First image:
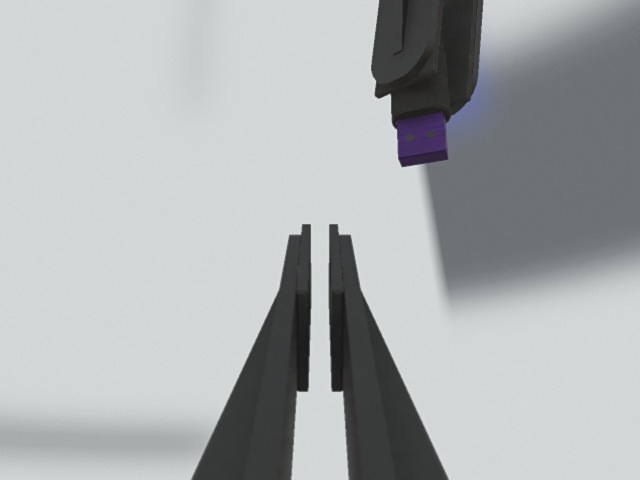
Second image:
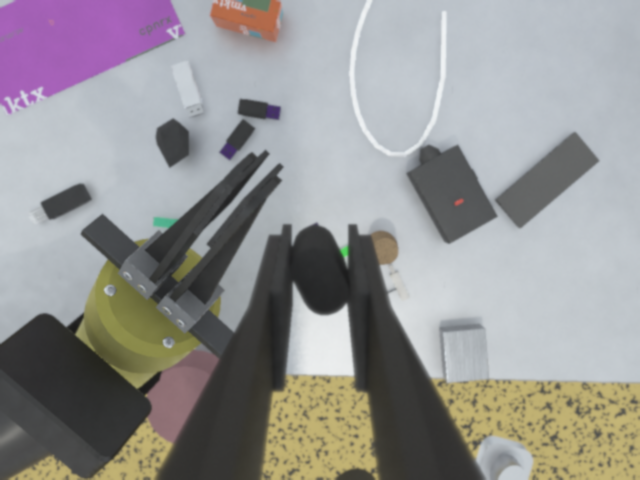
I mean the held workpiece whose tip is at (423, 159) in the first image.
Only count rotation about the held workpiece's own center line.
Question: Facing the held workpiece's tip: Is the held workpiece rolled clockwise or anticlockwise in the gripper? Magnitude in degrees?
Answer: 26.5° clockwise
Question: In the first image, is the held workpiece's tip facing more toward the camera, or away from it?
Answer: toward
